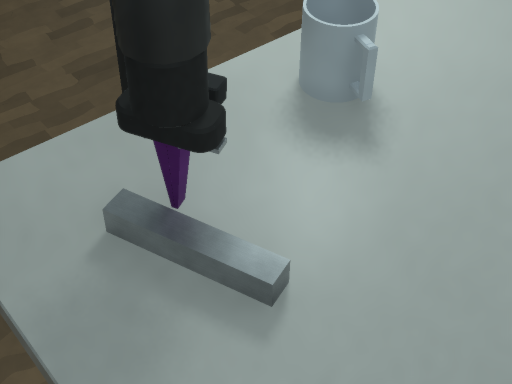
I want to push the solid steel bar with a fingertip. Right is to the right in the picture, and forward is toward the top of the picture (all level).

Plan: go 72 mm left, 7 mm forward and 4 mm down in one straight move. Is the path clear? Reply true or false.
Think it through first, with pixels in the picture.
Path of the gripper's tip: [178, 203] to [106, 201]
Height above the table: 11 mm to 7 mm
After 37 mm, a finger hits the solid steel bar at [129, 190].
Answer: false
